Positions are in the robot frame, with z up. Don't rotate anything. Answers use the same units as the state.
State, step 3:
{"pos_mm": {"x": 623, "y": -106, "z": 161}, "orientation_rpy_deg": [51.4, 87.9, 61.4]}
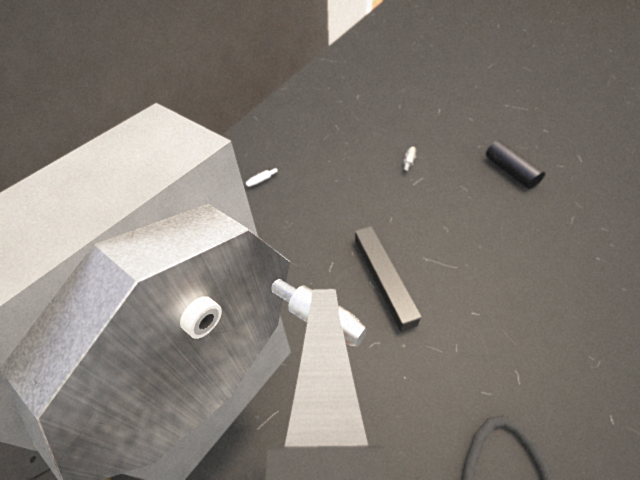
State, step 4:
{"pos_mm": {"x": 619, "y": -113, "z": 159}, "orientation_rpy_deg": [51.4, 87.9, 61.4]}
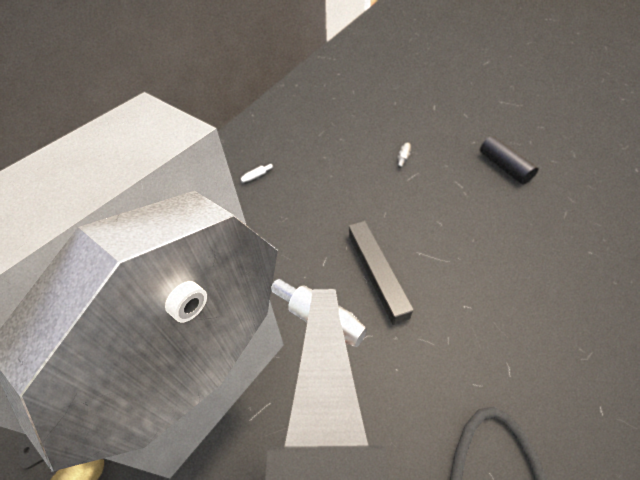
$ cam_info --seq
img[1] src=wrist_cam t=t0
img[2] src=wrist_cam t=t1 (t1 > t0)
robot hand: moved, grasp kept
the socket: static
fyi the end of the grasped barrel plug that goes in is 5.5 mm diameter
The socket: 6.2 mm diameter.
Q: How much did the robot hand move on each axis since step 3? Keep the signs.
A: {"x": -4, "y": -7, "z": -2}
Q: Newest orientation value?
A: [51.4, 87.9, 61.4]
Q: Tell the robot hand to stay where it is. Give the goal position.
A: {"x": 619, "y": -113, "z": 159}
